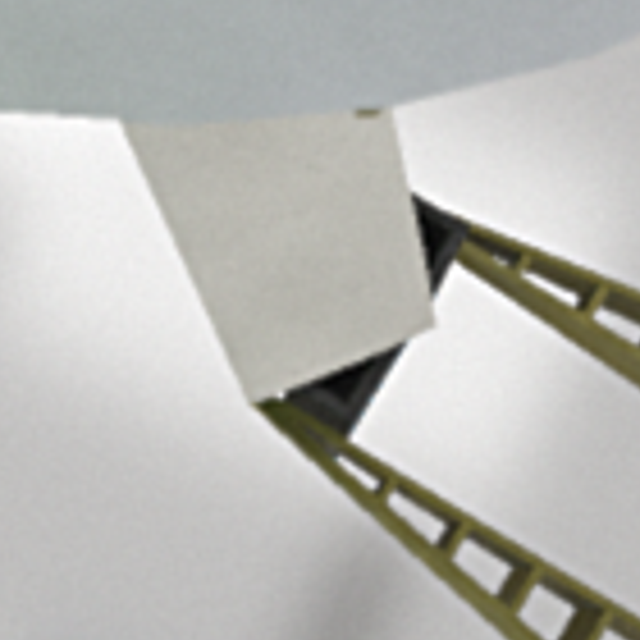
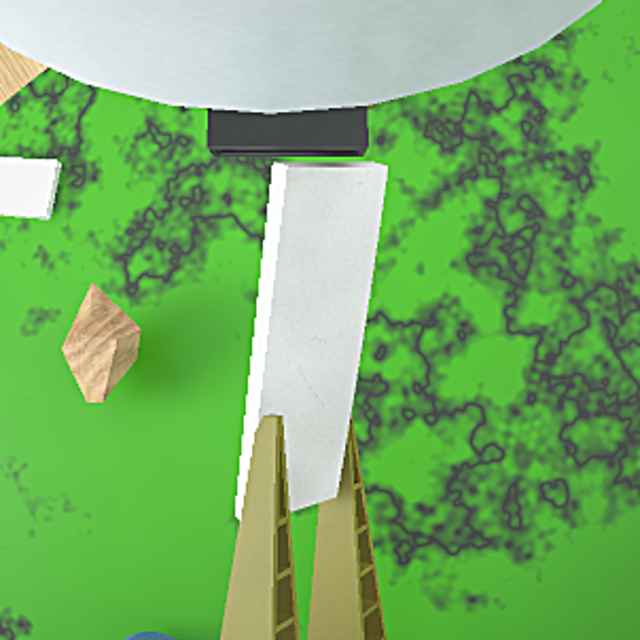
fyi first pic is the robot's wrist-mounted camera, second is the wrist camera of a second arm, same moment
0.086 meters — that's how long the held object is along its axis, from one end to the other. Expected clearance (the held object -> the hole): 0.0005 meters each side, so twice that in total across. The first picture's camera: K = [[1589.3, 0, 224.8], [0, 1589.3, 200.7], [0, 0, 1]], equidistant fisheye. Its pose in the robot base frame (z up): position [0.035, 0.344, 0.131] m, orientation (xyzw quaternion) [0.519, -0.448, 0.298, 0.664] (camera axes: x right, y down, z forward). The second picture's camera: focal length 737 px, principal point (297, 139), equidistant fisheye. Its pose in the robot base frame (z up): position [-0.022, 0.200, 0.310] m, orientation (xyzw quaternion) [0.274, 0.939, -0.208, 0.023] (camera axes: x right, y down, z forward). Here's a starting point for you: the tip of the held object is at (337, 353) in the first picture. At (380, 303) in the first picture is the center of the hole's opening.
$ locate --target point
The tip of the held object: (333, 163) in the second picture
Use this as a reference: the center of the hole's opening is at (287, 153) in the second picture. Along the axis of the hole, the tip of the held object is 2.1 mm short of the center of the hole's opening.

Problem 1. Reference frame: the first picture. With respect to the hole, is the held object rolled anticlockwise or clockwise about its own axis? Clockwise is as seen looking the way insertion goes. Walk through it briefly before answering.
Across its tip, its midline runs from (243, 391) to (431, 314)
Matched to the hole, that would run from (282, 435) to (389, 274)
So it's rolled about 37° clockwise
=> Clockwise
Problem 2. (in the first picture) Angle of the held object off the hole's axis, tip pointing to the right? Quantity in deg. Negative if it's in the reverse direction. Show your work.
Tip at (337, 353)
50 mm back along its center line: (267, 142)
If it were straight, that would be at (365, 252)
The difference has a component of 93.9 px to the left
At about 9.42 px/mm, that's 93.9 / 9.42 = 10.0 mm
Its tail end leans asin(10.0 / 50) = 12° that way, so its tip points to the right
=> 12
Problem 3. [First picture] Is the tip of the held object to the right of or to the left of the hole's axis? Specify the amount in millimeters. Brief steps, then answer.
Tip at (337, 353), hole at (380, 303)
Gap along the axis ≈ 2.1 mm
Pushed straight in, it lands at (336, 356)
Its miss has a component of 44.8 px to the left
Scale that way ≈ 7.31 px/mm
Offset = 44.8 / 7.31 = 6.1 mm
=> Left, 6.1 mm
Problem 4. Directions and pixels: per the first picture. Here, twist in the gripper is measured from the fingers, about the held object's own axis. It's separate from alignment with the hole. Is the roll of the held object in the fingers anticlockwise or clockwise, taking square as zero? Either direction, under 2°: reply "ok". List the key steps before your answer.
Across its tip, its midline runs from (243, 391) to (431, 314)
Square in the fingers, that would run from (237, 363) to (438, 342)
So it's rolled about 19° anticlockwise
=> Anticlockwise
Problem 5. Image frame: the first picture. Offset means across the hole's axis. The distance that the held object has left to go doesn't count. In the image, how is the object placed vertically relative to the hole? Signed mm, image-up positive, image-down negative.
-7.4 mm
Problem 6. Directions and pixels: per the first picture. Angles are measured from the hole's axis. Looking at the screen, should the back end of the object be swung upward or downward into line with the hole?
downward
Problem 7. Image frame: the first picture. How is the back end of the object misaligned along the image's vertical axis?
Tilted up
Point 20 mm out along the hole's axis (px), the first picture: (393, 264)
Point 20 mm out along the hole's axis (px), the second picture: (287, 248)
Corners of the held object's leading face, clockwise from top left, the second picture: (273, 161), (373, 161), (388, 166), (287, 166)
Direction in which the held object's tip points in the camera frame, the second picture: [0.12, -0.99, -0.12]
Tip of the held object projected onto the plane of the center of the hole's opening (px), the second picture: (333, 154)
